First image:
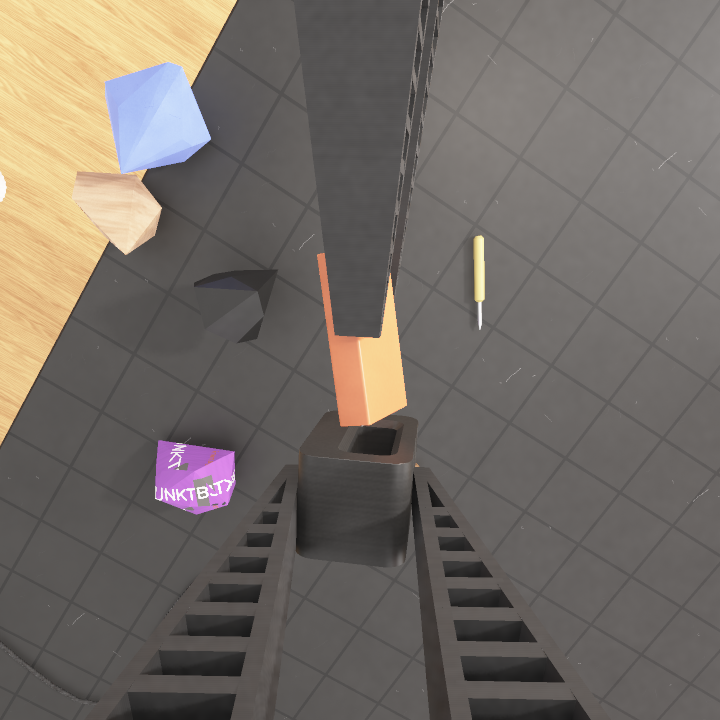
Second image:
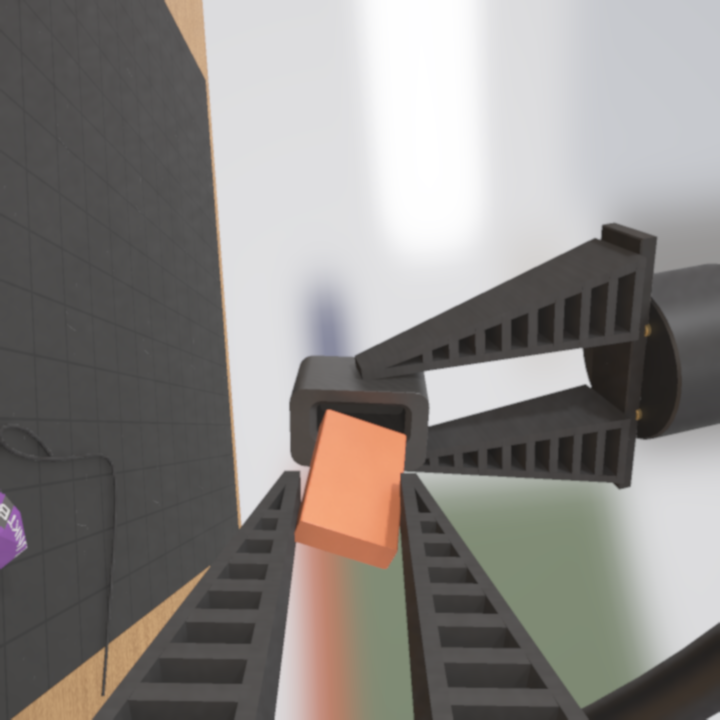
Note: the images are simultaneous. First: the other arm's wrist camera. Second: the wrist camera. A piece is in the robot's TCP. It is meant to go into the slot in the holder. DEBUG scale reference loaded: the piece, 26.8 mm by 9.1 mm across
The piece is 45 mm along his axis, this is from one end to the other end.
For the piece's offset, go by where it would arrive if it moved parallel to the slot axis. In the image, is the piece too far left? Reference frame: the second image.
No
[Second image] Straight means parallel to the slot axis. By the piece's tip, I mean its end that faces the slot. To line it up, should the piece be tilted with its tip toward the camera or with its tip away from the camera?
Tilt it 11° with its tip away from the camera.
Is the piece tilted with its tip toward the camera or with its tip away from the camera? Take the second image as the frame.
It's tilted 11° with its tip toward the camera.
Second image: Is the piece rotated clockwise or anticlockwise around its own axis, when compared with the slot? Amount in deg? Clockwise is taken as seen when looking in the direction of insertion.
18° clockwise
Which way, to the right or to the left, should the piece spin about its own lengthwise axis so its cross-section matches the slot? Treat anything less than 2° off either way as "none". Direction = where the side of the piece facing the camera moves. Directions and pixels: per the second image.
Left
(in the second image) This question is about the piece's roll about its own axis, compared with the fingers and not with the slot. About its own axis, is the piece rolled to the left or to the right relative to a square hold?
Right
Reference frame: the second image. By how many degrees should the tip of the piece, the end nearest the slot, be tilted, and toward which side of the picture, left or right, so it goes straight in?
4° to the left
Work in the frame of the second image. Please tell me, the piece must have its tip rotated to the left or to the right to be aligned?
To the left.
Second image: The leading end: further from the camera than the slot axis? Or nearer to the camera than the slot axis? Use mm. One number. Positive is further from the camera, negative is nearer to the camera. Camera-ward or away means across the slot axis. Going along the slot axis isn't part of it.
0
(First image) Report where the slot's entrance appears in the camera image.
(373, 435)
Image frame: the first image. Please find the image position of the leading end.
(375, 415)
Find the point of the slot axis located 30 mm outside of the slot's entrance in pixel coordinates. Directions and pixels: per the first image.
(379, 330)
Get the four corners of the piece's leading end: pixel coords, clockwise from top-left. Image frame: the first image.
(339, 426), (380, 406), (407, 405), (370, 425)
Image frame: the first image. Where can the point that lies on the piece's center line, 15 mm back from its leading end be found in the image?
(368, 362)
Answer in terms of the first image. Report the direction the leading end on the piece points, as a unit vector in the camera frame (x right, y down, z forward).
[0.13, 0.99, 0.10]
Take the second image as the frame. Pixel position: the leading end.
(362, 432)
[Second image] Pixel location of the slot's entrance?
(360, 423)
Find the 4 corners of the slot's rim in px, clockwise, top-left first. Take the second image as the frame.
(315, 406), (406, 409), (404, 441), (315, 437)
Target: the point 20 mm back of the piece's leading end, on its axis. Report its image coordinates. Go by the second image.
(355, 476)
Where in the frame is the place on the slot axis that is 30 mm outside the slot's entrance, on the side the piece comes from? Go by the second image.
(357, 475)
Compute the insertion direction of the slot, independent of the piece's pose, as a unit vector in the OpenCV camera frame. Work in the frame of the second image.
[0.02, -0.41, 0.91]
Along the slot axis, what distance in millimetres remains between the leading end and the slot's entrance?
6 mm
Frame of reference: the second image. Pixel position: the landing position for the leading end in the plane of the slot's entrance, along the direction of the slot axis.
(363, 422)
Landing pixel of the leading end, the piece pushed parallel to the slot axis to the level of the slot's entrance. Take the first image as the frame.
(374, 436)
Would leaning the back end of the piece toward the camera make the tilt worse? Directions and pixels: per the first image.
No
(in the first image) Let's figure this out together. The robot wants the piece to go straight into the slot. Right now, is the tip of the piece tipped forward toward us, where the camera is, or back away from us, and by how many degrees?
Forward toward us, 5 degrees.
